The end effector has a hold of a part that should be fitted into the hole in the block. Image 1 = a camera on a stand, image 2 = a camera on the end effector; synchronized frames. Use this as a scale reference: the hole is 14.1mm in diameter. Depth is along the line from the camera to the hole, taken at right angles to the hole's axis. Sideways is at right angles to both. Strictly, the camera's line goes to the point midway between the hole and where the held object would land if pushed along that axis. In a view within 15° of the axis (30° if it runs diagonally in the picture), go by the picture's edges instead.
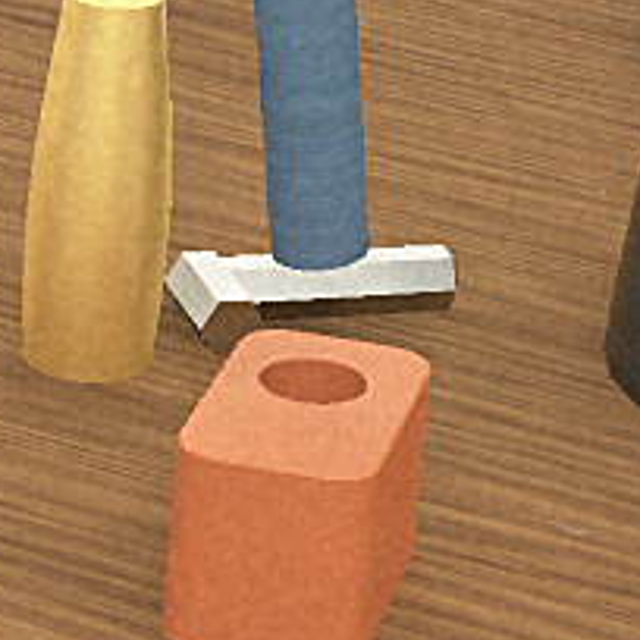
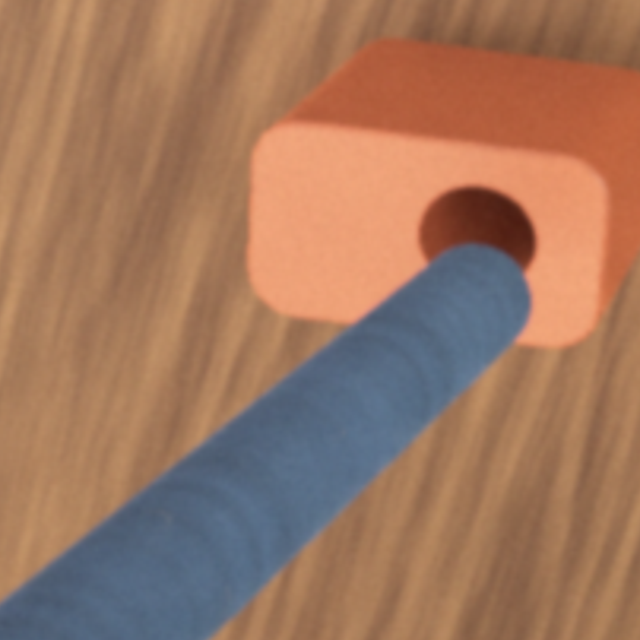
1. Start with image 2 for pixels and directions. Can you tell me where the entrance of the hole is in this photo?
x=477, y=238
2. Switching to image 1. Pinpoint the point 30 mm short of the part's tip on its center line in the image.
x=307, y=33
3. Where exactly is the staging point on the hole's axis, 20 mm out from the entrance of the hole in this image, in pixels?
x=326, y=236
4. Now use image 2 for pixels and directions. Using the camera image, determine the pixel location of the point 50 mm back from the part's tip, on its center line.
x=211, y=532
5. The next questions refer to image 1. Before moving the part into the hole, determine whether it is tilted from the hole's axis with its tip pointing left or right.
right
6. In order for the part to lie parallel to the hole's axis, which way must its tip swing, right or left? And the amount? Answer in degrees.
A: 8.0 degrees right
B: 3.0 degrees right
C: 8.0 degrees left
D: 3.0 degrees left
C
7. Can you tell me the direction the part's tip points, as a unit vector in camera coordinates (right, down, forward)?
[0.03, 0.94, 0.35]
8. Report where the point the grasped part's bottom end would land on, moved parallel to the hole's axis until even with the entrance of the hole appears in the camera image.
x=309, y=362
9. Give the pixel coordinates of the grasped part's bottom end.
x=320, y=249
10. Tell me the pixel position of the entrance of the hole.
x=313, y=380
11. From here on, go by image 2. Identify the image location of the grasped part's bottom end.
x=475, y=299
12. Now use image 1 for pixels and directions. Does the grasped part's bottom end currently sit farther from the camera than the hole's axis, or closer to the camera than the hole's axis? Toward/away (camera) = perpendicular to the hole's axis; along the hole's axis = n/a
farther
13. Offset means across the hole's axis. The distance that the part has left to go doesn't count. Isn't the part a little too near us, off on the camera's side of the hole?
No
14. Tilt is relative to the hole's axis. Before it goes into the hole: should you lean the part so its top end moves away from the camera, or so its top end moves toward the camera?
away
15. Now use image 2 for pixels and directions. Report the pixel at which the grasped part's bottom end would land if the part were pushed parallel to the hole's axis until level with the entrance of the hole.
x=524, y=231
